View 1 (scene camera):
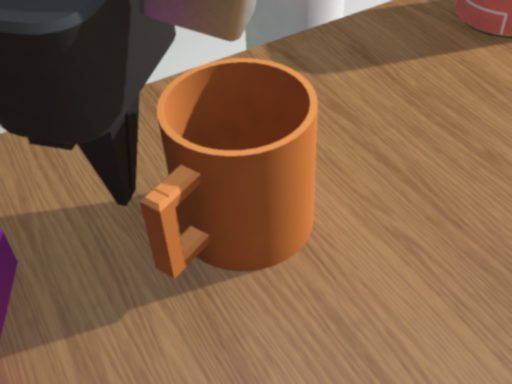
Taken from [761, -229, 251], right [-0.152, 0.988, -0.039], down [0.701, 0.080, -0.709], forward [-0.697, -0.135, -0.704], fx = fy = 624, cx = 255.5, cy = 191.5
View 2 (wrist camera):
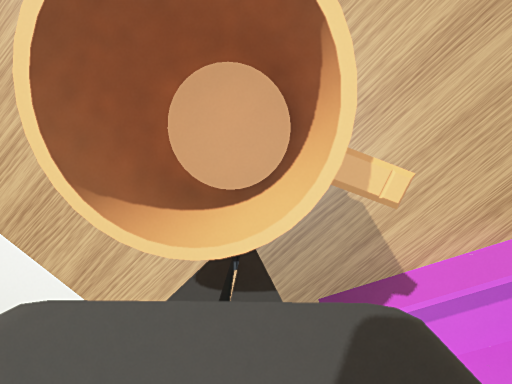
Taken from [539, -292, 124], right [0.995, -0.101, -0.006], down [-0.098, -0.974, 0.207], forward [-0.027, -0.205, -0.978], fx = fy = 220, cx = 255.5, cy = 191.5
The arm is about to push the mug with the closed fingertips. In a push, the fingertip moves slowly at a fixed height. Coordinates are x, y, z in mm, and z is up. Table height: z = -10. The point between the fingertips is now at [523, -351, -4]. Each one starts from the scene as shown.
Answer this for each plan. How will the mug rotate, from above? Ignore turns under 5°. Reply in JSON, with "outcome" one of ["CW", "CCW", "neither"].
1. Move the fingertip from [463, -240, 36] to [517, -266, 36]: {"outcome": "CW"}
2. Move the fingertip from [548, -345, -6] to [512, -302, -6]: {"outcome": "CW"}
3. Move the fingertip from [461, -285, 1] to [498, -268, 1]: {"outcome": "CW"}
